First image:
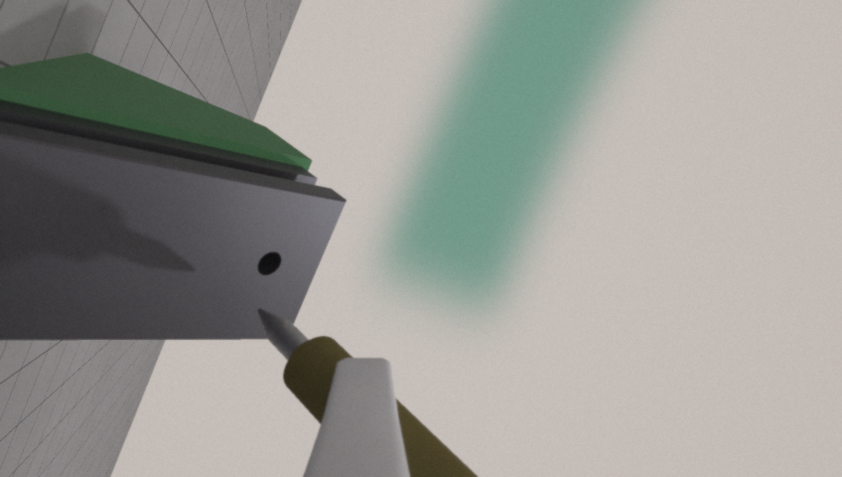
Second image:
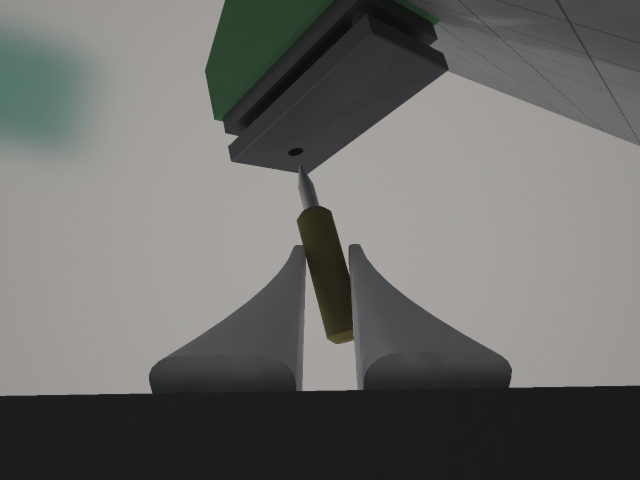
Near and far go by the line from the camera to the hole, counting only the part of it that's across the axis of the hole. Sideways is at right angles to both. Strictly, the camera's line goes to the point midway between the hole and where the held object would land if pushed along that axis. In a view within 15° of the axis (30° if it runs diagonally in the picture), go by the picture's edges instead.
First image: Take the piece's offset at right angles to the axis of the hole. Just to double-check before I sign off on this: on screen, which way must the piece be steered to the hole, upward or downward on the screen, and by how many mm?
Upward, 7.5 mm
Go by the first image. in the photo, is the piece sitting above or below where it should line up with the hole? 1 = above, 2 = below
2
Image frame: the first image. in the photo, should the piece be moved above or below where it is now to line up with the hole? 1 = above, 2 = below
1
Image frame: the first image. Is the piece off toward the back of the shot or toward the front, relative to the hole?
Toward the front
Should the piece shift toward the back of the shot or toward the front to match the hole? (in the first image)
Toward the back
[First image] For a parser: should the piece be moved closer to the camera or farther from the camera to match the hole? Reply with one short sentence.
It should be moved farther from the camera.
